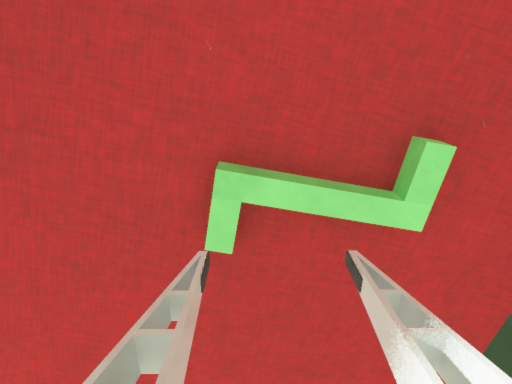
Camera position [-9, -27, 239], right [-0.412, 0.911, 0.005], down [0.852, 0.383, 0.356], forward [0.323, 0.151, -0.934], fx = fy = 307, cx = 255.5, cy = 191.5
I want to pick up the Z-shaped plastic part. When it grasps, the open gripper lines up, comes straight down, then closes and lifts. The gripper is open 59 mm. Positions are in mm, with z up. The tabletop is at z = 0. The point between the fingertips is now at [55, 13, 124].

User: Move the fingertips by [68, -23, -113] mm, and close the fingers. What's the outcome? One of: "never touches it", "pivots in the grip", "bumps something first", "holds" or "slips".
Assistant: holds

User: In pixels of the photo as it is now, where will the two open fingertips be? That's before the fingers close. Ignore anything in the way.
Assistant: [172, 235] and [243, 235]
